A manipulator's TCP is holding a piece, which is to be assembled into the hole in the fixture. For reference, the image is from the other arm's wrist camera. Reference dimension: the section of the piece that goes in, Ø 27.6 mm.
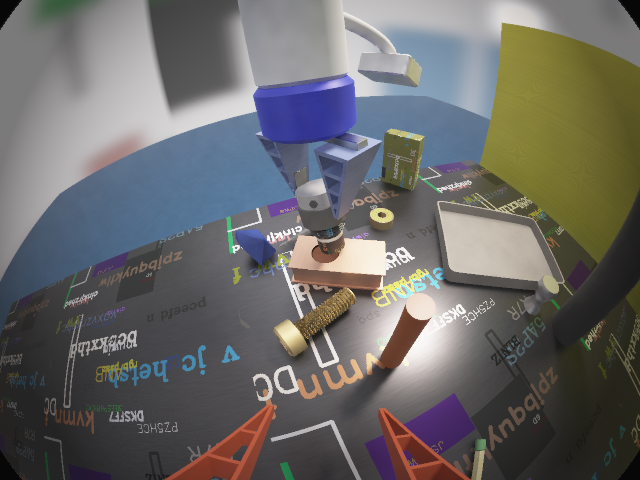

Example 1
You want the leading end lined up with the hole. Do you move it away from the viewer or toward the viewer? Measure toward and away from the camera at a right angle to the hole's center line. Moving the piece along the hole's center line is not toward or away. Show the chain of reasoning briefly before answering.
Leading end at [332, 246], hole at [325, 252]
Gap along the axis ≈ 3.2 mm
Pushed straight in, it lands at [332, 248]
Its miss has a component of 3.4 px away from the viewer
Scale that way ≈ 0.68 px/mm
Offset = 3.4 / 0.68 = 5.0 mm
Answer: Toward

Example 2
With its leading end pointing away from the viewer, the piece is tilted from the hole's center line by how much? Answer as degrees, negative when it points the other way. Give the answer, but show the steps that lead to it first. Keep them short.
If it were straight, the piece would be seen about 45° from end-on
It's seen about 54° from end-on
Its rear end leans 54 - 45 = 9° away from the viewer, so its leading end points toward the viewer
Answer: -9

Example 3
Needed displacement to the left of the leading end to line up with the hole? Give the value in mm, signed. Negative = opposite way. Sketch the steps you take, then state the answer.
Leading end at [332, 246], hole at [325, 252]
Gap along the axis ≈ 3.2 mm
Pushed straight in, it lands at [332, 248]
Its miss has a component of 7.6 px to the right
Scale that way ≈ 0.94 px/mm
Offset = 7.6 / 0.94 = 8.1 mm
Answer: 8.1

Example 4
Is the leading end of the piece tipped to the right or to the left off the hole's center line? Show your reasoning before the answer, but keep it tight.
Leading end at [332, 246]
50 mm back along its center line: [321, 205]
If it were straight, that would be at [330, 208]
The difference has a component of 9.5 px to the left
At about 1.07 px/mm, that's 9.5 / 1.07 = 8.9 mm
Its rear end leans asin(8.9 / 50) = 10° that way, so its leading end points to the right
Answer: Right

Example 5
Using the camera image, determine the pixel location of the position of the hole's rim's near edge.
[325, 262]

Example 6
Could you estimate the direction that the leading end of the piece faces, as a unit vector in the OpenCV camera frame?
[0.24, 0.80, 0.55]

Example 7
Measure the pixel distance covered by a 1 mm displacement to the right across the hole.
0.9
